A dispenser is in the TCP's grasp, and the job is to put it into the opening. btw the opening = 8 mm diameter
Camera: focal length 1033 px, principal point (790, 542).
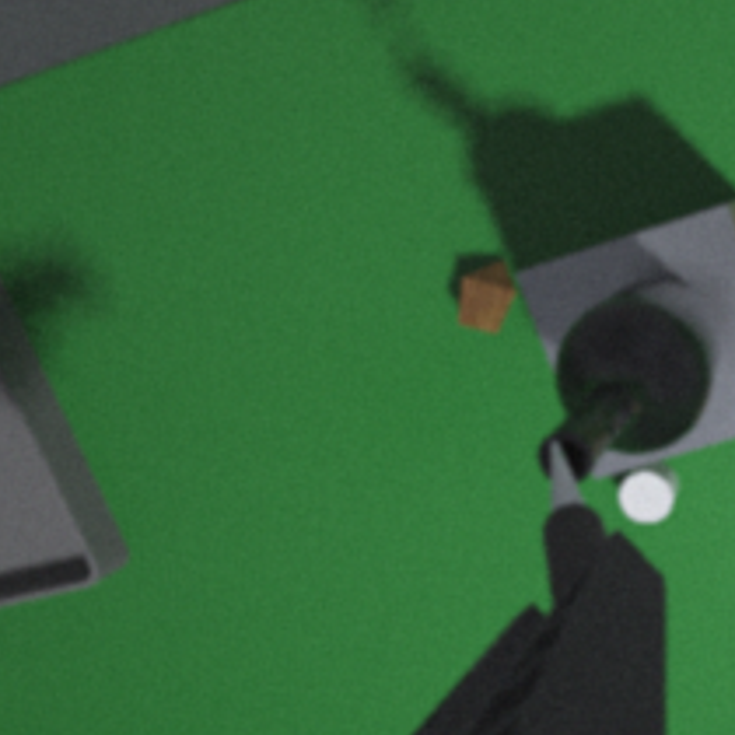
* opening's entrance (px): (565, 458)
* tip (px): (554, 444)
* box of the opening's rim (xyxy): [543, 438, 586, 479]
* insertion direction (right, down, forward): [0.01, -0.34, 0.94]
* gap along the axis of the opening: 6.8 mm
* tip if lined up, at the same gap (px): (556, 468)
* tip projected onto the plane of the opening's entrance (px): (562, 435)
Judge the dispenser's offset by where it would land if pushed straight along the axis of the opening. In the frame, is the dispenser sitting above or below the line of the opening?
Above
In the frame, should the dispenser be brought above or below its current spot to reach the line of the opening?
Below
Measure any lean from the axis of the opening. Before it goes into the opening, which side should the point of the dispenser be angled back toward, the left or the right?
It should be angled back toward the right.
